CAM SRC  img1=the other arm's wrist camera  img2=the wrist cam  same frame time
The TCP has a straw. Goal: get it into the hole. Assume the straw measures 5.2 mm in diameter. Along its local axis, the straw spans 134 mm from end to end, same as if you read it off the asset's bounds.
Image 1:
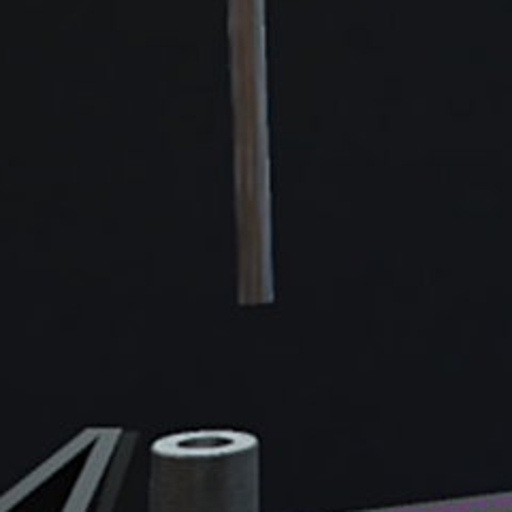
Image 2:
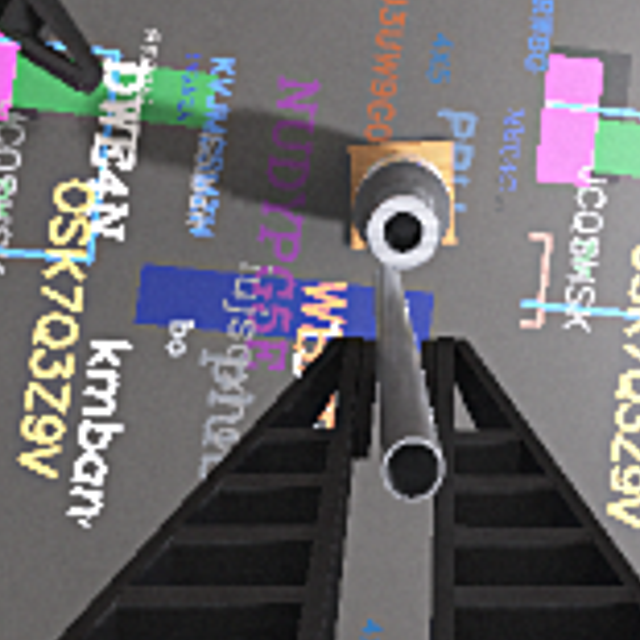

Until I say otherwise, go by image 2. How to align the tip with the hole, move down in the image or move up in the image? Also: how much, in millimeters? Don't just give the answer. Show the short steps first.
Tip at (386, 278), hole at (403, 232)
Gap along the axis ≈ 20.7 mm
Pushed straight in, it lands at (387, 263)
Its miss has a component of 31.2 px down in the image
Scale that way ≈ 4.86 px/mm
Offset = 31.2 / 4.86 = 6.4 mm
Answer: Up, 6.4 mm
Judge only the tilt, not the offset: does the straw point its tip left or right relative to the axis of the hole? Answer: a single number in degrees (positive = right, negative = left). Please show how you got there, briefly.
Tip at (386, 278)
50 mm back along its center line: (392, 318)
If it were straight, that would be at (382, 327)
The difference has a component of 9.2 px right
At about 6.63 px/mm, that's 9.2 / 6.63 = 1.4 mm
Its back end leans asin(1.4 / 50) = 2° that way, so its tip points left
Answer: -2
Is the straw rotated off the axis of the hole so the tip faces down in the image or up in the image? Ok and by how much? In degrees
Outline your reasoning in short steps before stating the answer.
Tip at (386, 278)
50 mm back along its center line: (392, 318)
If it were straight, that would be at (382, 327)
The difference has a component of 9.0 px up in the image
At about 6.71 px/mm, that's 9.0 / 6.71 = 1.3 mm
Its back end leans asin(1.3 / 50) = 1° that way, so its tip points down in the image
Answer: Down, 1°
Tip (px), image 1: (255, 301)
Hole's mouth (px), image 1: (205, 442)
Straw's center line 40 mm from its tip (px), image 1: (246, 33)
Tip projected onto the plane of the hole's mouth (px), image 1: (254, 441)
